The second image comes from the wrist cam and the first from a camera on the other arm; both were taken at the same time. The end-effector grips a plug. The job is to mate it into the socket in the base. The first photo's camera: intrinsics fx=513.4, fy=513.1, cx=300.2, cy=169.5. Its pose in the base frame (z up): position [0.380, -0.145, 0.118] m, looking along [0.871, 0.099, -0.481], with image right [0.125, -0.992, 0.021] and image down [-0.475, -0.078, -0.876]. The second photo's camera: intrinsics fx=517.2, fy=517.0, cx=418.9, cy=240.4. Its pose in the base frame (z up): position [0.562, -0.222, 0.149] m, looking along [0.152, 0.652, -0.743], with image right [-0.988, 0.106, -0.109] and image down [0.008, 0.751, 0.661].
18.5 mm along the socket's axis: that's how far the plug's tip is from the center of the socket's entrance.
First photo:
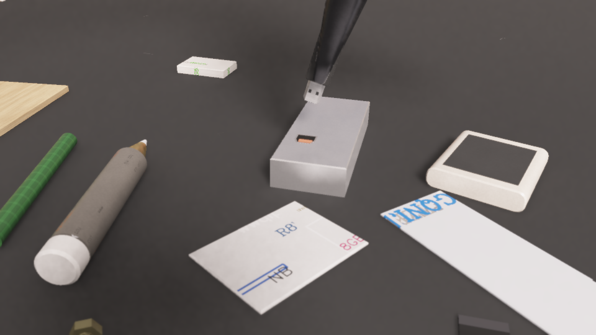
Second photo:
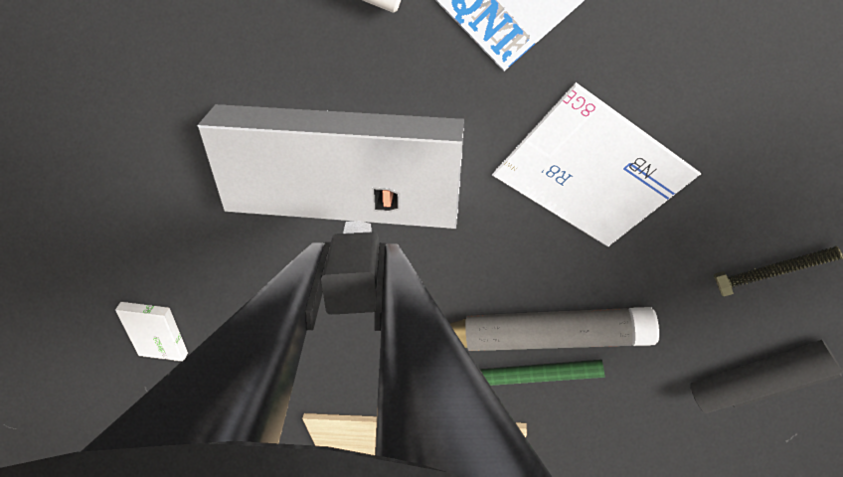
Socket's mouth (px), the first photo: (305, 139)
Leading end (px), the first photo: (311, 98)
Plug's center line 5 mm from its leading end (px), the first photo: (314, 89)
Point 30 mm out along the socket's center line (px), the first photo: (307, 77)
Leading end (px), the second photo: (359, 232)
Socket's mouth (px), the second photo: (386, 200)
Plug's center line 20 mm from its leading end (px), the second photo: (354, 263)
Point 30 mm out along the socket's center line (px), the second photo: (369, 263)
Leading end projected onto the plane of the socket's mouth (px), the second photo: (370, 196)
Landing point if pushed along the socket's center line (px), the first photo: (310, 134)
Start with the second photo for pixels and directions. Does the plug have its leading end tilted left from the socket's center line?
Yes
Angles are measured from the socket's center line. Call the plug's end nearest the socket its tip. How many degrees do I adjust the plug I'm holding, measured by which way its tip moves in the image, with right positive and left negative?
4°
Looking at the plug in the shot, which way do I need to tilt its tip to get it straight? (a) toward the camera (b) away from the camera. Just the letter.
a
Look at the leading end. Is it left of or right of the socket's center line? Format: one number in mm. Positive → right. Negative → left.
-5
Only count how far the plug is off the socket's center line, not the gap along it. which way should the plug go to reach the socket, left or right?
right
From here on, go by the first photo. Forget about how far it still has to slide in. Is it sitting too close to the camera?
No
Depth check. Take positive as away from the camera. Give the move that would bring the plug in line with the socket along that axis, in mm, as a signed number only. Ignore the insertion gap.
-5
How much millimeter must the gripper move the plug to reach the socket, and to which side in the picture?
2 mm to the left
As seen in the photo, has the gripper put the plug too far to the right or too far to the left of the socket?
It has put it too far to the right.
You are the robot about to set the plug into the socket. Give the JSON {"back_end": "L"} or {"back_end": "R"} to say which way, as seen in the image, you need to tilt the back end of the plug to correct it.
{"back_end": "L"}
